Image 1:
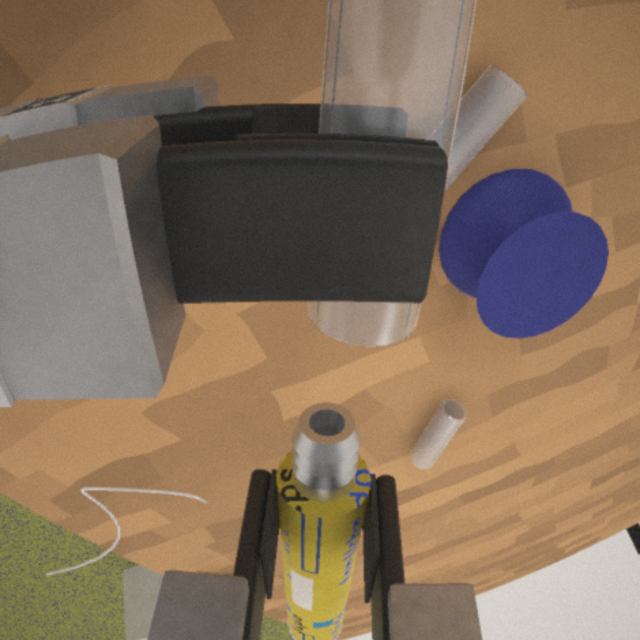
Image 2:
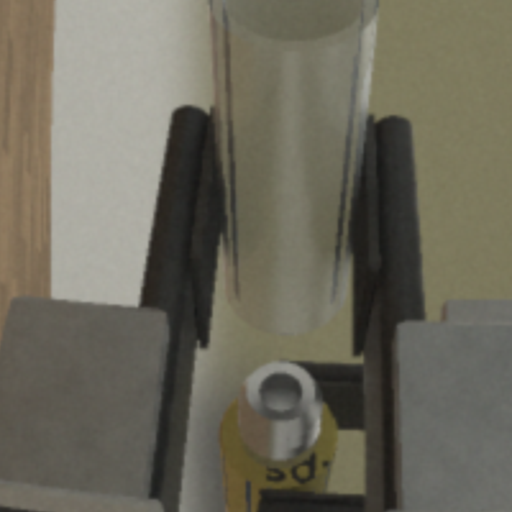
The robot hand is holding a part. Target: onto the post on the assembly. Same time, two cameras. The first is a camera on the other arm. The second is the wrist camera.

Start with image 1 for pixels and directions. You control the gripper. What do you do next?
Shift the part 4.3 mm left and 0.6 mm to the near side. Then guide it straight on.
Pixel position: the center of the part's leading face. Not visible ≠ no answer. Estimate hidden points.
(362, 314)
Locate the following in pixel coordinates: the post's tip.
(327, 422)
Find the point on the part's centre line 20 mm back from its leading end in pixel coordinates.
(379, 189)
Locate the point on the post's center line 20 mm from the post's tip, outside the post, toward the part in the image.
(332, 335)
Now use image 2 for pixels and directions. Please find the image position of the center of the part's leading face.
(285, 284)
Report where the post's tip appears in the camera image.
(280, 391)
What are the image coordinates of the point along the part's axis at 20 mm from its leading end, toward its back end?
(288, 189)
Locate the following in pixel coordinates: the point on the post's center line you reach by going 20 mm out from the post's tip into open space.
(284, 327)
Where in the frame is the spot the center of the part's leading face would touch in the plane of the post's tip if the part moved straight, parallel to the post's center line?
(281, 366)
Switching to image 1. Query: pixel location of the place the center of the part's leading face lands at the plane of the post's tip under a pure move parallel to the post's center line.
(350, 421)
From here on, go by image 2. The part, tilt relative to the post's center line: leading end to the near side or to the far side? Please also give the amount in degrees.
1.4° to the near side
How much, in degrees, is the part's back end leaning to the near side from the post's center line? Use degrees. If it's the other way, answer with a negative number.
-1.4
